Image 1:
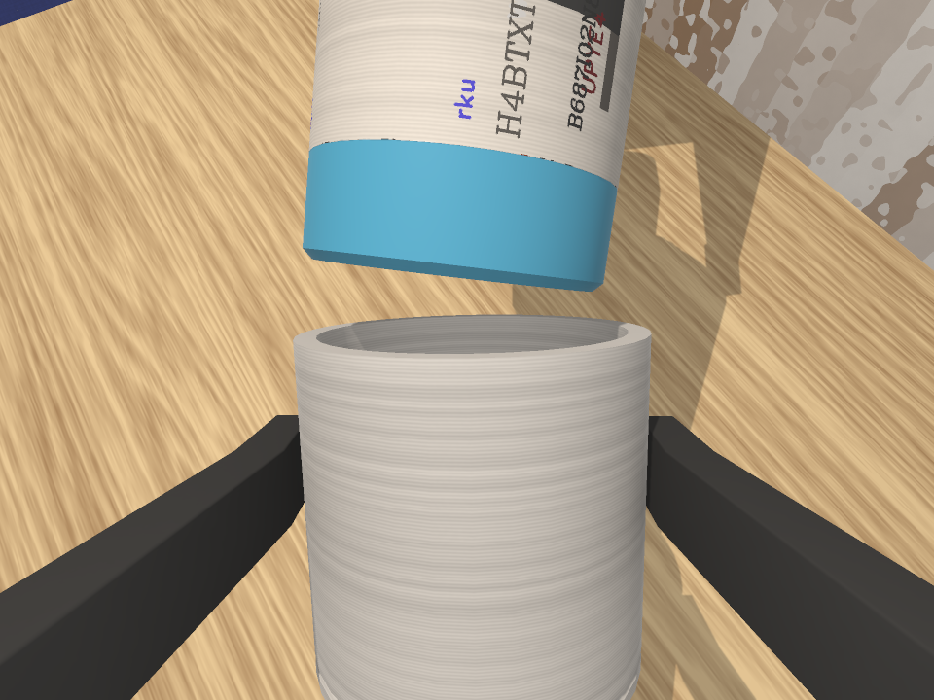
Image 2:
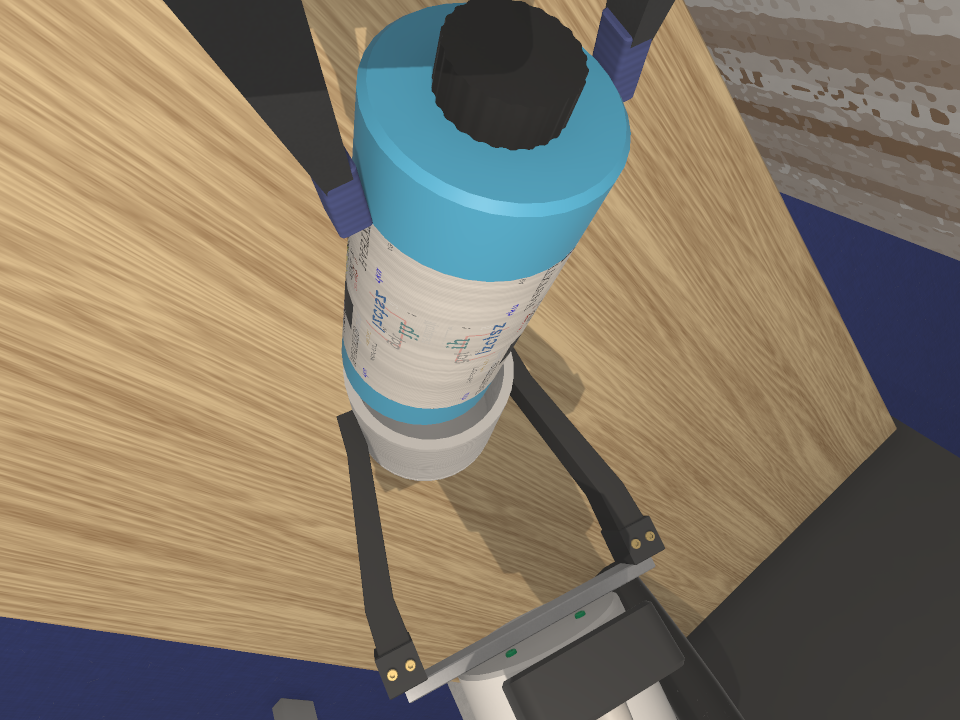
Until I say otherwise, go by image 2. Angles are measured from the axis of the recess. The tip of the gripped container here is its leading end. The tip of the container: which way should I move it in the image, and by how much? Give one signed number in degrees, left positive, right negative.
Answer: -7°
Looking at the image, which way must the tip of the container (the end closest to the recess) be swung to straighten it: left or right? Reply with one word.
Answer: right
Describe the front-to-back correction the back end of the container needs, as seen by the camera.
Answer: Leaning toward the camera
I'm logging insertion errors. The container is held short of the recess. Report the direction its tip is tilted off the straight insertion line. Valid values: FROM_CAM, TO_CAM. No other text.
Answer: TO_CAM
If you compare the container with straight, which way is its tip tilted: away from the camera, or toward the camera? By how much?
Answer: Toward the camera, 4 degrees
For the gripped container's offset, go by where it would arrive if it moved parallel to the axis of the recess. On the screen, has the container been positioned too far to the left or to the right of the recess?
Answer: It has been positioned too far to the left.
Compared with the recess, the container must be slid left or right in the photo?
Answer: Right
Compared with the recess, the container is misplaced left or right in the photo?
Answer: Left
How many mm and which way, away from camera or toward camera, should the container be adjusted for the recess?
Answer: 0.8 mm toward the camera.
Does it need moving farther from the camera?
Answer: No.
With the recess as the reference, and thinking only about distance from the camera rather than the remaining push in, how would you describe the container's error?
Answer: Further from the camera than the target
